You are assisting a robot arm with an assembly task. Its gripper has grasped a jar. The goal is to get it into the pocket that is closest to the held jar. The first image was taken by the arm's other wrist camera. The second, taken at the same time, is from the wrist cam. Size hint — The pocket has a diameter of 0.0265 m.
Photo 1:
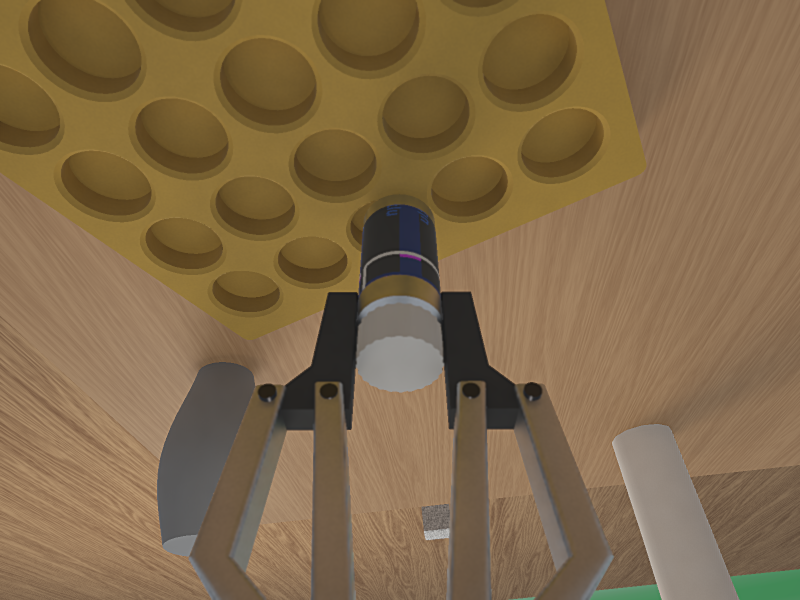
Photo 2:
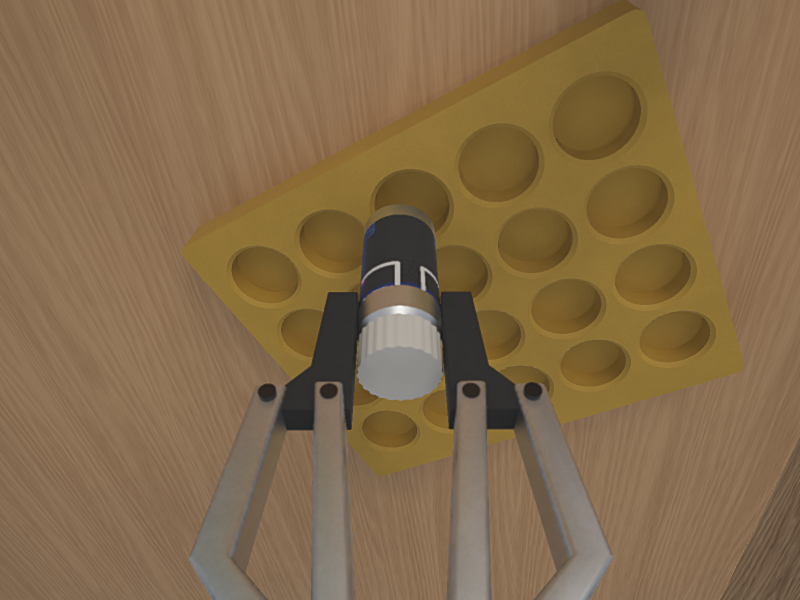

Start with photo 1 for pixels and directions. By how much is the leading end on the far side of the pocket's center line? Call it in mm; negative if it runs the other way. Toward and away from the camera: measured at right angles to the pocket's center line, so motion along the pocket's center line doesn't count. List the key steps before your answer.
Photo 1: leading end at [399, 221], pocket at [387, 229]
Photo 2: leading end at [399, 230], pocket at [411, 208]
Let g be the gap along the axis, d the offset away from photo 1's camera, and s the offset to the right in photo 1
s ≈ 4.5 mm
In photo 1 it looks -2.5 mm out along the axis: 0.7 g + 0.71 d - 0.01 s = -2.5
In photo 2 it looks 7.9 mm out along the axis: 0.46 g - 0.88 d + 0.14 s = 7.9
Solving: g = 3.2 mm, d = -6.6 mm
Final answer: -6.6

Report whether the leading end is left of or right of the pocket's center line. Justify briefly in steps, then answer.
Leading end at [399, 221], pocket at [387, 229]
Gap along the axis ≈ 3.2 mm
Pushed straight in, it lands at [398, 215]
Its miss has a component of 12.8 px right
Scale that way ≈ 2.81 px/mm
Offset = 12.8 / 2.81 = 4.6 mm
Final answer: Right

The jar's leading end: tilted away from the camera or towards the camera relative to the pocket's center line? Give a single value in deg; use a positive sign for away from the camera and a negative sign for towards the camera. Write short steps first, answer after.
Leading end at [399, 221]
50 mm back along its center line: [399, 325]
If it were straight, that would be at [412, 339]
The difference has a component of 13.7 px towards the camera
At about 1.99 px/mm, that's 13.7 / 1.99 = 6.9 mm
Its tail end leans asin(6.9 / 50) = 8° that way, so its leading end points away from the camera
Final answer: 8
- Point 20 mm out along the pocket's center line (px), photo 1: [390, 271]
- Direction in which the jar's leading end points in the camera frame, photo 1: [0.00, -0.70, 0.71]
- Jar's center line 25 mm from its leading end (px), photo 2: [399, 277]
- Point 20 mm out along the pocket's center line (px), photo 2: [408, 237]
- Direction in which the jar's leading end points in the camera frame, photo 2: [0.00, -0.70, 0.71]
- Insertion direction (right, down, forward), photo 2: [0.07, -0.60, 0.80]
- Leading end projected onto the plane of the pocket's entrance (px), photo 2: [399, 225]
